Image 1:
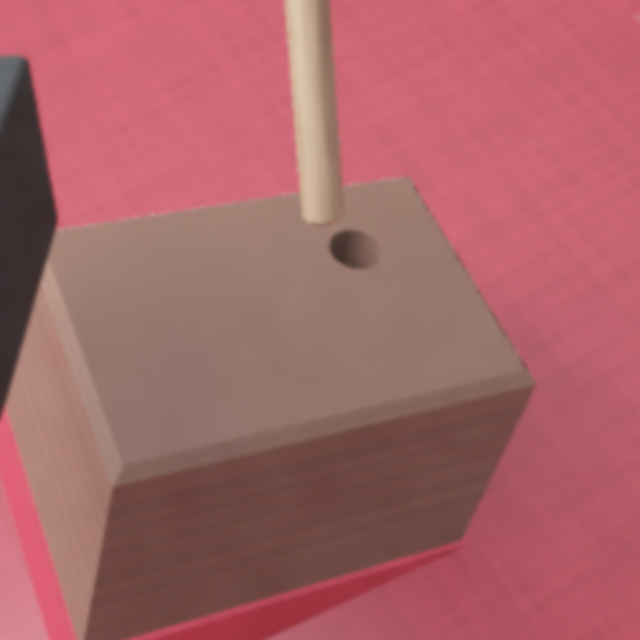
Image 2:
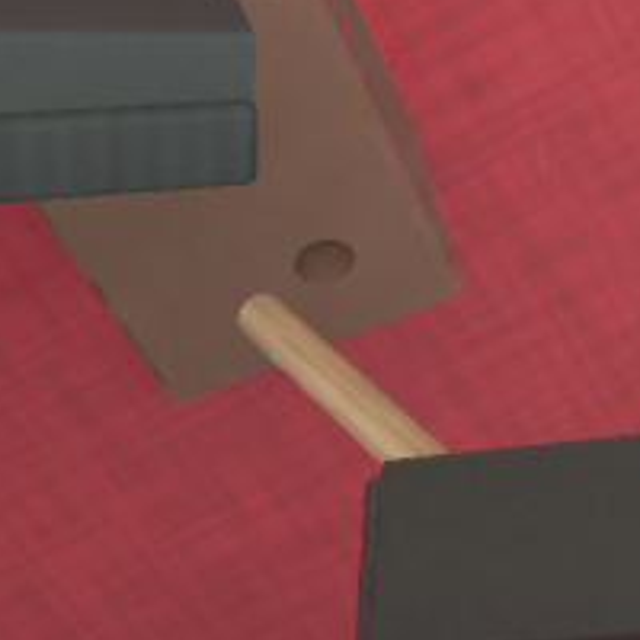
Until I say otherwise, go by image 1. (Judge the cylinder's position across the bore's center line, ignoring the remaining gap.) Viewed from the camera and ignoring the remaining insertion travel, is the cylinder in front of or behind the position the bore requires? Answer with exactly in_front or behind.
in_front

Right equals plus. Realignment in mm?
4.2 mm

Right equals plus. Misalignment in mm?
-4.2 mm

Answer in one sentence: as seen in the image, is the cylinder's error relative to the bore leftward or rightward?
Its error is leftward.

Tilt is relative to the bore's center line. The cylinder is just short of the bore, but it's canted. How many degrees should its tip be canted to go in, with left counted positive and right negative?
+19.0°

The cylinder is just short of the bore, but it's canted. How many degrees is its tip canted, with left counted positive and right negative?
-19.0°

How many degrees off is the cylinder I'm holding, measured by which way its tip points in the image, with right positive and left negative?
19.0°

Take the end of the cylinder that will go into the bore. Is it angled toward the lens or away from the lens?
Toward the lens

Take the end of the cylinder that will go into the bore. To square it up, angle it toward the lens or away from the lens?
Away from the lens
